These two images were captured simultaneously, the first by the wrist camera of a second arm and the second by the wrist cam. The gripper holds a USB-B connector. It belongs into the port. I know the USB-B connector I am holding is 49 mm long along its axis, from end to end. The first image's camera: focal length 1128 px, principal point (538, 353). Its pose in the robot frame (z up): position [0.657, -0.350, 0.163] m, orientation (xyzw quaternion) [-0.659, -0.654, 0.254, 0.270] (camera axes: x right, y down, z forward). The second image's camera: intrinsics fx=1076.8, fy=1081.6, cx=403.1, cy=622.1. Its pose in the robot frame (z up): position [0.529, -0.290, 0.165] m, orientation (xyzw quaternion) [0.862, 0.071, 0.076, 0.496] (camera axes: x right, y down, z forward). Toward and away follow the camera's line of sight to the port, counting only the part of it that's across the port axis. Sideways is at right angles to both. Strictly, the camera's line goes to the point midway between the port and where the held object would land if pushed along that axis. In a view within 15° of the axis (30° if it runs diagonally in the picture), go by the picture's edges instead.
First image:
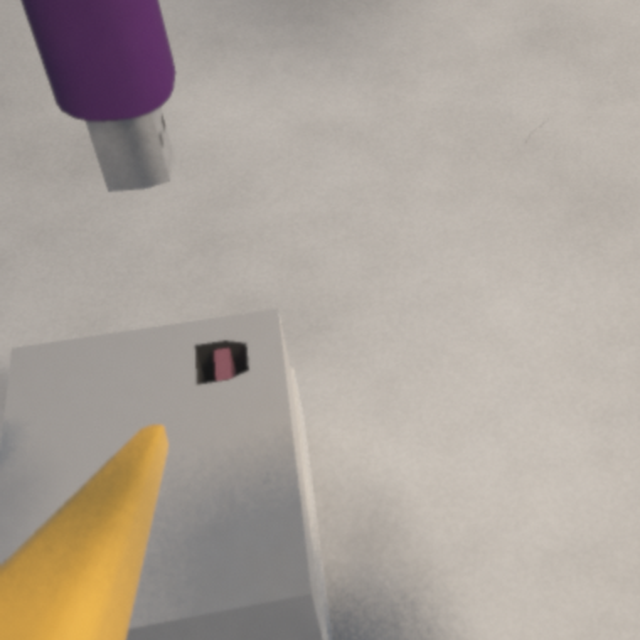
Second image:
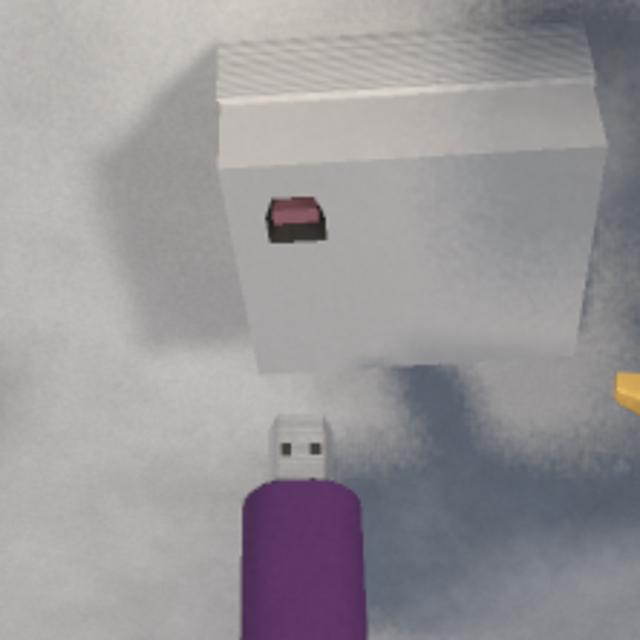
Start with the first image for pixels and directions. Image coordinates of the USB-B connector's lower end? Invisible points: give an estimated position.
(142, 171)
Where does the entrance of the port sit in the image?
(221, 360)
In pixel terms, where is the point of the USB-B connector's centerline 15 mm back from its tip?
(111, 66)
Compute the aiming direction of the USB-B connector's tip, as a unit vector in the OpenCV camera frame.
[-0.02, 0.69, 0.72]
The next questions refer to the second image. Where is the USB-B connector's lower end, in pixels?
(300, 432)
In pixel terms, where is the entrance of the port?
(295, 220)
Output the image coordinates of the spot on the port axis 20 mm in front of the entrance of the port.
(297, 324)
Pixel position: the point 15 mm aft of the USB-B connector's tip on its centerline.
(302, 530)
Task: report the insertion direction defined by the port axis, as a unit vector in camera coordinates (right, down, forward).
[-0.06, -0.87, 0.50]
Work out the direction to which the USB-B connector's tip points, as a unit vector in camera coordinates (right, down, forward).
[-0.06, -0.87, 0.50]
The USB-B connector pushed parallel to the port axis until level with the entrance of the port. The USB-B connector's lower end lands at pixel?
(297, 239)
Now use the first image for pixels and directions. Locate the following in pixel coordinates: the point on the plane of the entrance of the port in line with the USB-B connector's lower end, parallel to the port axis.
(198, 363)
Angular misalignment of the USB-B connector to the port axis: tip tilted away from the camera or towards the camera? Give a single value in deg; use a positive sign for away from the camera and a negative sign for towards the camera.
0
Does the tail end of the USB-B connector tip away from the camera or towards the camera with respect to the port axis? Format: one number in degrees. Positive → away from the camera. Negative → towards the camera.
0
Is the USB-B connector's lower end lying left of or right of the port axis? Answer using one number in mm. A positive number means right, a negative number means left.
-3.3
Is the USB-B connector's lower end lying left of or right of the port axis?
Left
